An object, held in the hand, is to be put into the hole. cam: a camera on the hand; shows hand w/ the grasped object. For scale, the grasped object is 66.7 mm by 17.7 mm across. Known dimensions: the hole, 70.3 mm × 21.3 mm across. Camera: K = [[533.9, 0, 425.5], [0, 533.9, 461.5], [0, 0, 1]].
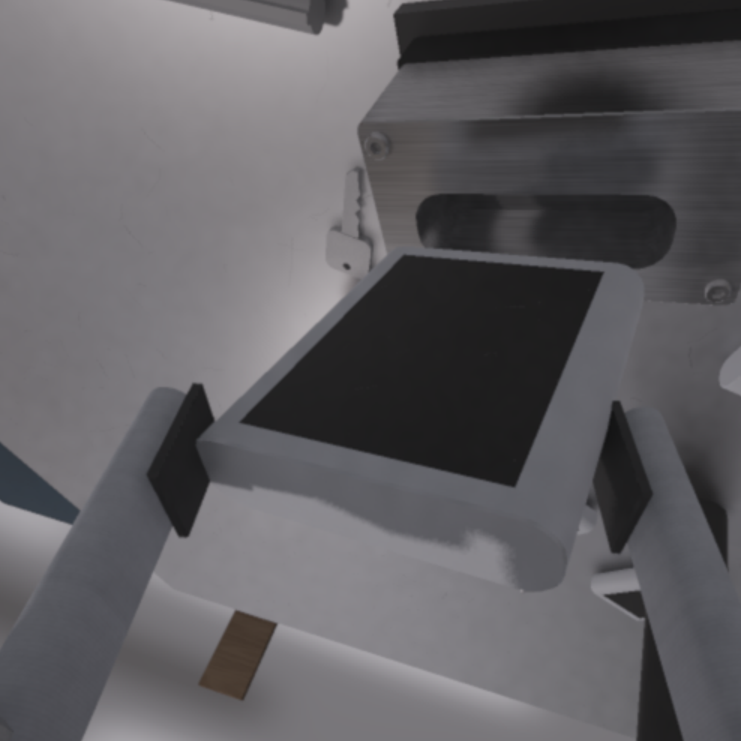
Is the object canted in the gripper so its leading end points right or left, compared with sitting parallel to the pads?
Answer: right

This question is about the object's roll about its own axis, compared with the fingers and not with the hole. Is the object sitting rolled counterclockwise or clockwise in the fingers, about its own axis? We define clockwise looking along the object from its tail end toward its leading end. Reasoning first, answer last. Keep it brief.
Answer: Across its leading end, its midline runs from (388, 276) to (641, 301)
Square in the fingers, that would run from (386, 258) to (635, 320)
So it's rolled about 9° counterclockwise
Answer: counterclockwise

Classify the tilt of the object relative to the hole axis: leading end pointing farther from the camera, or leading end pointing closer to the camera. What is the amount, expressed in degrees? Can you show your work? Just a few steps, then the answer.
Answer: If it were straight, the object would be seen about 40° from end-on
It's seen about 32° from end-on
Its tail end leans 40 - 32 = 8° closer to the camera, so its leading end points farther from the camera
Answer: 8 degrees farther

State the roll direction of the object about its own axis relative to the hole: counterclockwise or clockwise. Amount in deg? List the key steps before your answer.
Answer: Across its leading end, its midline runs from (388, 276) to (641, 301)
Matched to the hole, that would run from (388, 275) to (640, 302)
So it's rolled about 0°
Answer: 0 degrees

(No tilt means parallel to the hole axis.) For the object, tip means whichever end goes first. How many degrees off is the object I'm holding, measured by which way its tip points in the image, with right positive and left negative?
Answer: 8°

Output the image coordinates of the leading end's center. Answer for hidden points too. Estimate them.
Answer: (503, 287)

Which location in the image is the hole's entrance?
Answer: (536, 231)

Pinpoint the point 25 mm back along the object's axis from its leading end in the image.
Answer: (469, 340)

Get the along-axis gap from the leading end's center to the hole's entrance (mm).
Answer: 25.1

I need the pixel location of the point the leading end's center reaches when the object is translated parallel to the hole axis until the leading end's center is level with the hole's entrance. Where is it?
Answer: (523, 229)

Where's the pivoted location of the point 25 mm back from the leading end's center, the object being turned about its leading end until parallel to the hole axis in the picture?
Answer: (480, 357)
